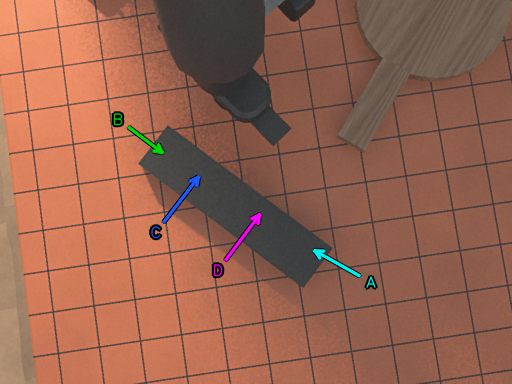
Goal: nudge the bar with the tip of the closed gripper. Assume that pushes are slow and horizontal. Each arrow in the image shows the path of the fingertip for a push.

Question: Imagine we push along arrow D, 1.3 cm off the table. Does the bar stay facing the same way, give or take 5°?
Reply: No.
